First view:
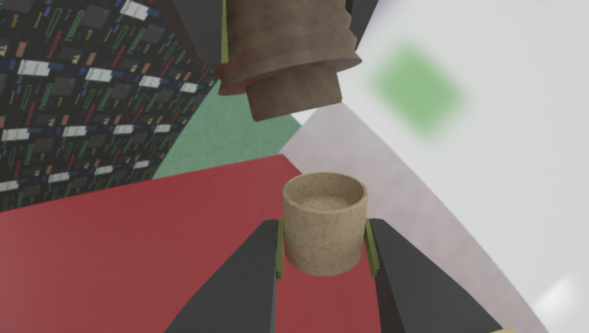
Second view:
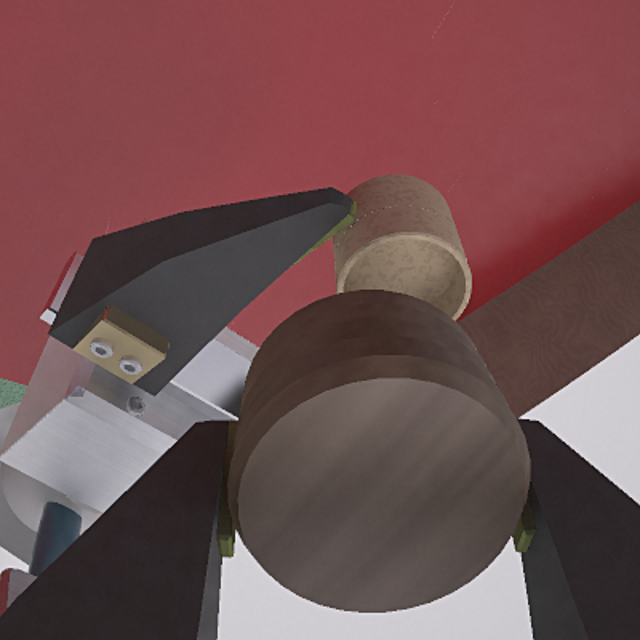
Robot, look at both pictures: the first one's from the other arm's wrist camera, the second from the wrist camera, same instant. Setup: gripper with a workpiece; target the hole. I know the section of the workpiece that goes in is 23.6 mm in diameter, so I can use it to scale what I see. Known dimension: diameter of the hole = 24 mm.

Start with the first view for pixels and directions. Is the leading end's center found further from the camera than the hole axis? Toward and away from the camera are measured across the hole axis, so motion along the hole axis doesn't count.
no

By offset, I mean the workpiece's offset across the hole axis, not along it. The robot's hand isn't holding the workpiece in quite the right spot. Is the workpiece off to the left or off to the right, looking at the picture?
It's off to the left.

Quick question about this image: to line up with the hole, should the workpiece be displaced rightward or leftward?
It should be displaced rightward.

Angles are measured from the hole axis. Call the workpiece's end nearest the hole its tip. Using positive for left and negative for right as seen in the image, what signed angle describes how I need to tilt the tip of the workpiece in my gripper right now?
12°

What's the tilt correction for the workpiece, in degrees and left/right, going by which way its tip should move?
12° left

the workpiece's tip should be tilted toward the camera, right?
no

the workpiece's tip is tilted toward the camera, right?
yes
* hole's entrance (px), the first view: [325, 189]
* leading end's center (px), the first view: [298, 112]
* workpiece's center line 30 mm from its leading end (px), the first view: [272, 3]
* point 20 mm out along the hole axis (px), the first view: [326, 126]
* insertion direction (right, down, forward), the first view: [0.02, 0.92, 0.40]
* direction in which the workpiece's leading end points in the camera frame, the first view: [0.22, 0.96, 0.17]
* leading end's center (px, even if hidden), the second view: [362, 382]
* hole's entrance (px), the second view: [405, 291]
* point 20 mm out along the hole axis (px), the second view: [417, 360]
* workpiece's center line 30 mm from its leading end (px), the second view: [379, 484]
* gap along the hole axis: 25.7 mm
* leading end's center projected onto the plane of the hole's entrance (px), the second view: [353, 289]
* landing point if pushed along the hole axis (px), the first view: [300, 199]

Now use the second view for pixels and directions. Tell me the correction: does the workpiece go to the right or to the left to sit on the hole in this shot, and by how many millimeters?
To the right, 9.7 millimeters
